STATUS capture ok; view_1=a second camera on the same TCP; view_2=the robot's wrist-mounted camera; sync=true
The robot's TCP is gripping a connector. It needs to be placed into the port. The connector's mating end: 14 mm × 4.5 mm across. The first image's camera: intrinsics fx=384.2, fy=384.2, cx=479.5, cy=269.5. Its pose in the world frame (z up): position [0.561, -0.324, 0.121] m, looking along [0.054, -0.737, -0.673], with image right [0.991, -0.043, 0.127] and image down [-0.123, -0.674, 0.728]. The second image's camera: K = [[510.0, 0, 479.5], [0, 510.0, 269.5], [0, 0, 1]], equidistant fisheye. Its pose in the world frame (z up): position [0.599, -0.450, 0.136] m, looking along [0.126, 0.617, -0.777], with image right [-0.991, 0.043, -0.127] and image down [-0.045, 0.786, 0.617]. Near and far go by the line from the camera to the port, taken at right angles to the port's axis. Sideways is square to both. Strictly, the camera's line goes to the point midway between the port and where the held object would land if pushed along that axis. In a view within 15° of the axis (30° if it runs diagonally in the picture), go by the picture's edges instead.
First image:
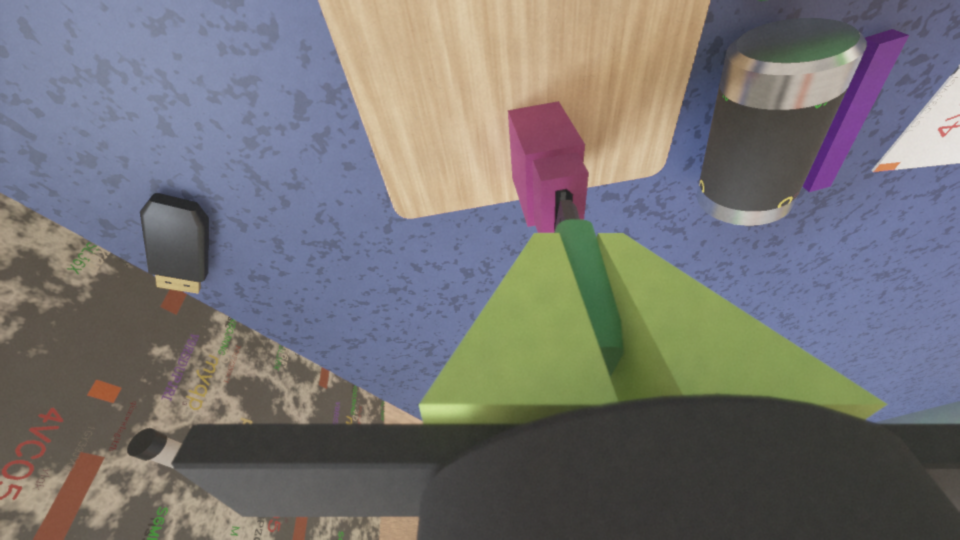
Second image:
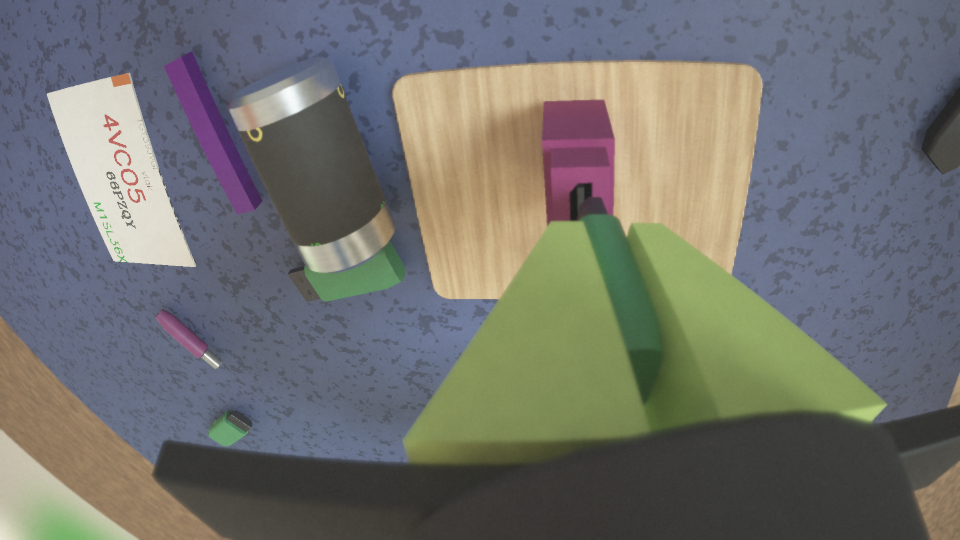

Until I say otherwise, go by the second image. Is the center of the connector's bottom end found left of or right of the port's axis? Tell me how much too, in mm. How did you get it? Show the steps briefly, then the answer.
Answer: Tip at [586, 225], port at [581, 211]
Gap along the axis ≈ 4.7 mm
Pushed straight in, it lands at [585, 213]
Its miss has a component of 4.4 px right
Scale that way ≈ 4.54 px/mm
Offset = 4.4 / 4.54 = 1.0 mm
So: 1.0 mm right
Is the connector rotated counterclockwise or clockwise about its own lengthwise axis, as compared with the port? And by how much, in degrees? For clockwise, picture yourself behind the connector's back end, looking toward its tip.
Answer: 7° clockwise
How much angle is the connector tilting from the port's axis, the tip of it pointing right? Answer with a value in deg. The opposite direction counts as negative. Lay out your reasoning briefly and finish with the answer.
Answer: Tip at [586, 225]
10 mm back along its center line: [595, 252]
If it were straight, that would be at [588, 253]
The difference has a component of 6.4 px right
At about 5.07 px/mm, that's 6.4 / 5.07 = 1.3 mm
Its back end leans asin(1.3 / 10) = 7° that way, so its tip points left
So: -7
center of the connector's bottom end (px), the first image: [564, 220]
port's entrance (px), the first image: [563, 210]
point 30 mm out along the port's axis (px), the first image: [600, 294]
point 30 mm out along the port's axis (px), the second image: [586, 303]
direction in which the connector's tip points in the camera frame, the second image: [0.00, -0.61, 0.79]
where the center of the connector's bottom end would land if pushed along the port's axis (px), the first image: [559, 209]
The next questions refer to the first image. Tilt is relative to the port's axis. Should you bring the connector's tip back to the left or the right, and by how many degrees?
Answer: The left, 7°
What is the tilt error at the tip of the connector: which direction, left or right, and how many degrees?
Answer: Right, 7°
